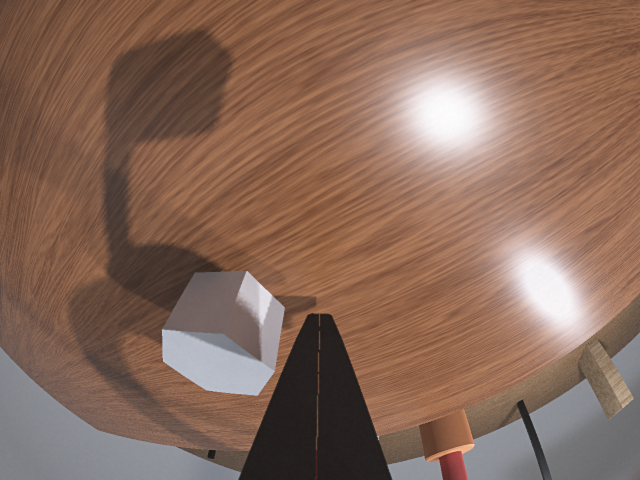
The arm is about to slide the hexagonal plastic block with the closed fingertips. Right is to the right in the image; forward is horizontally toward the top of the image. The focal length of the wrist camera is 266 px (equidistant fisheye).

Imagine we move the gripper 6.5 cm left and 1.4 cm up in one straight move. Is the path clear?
No.

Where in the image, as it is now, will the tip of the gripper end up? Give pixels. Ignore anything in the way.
(190, 329)
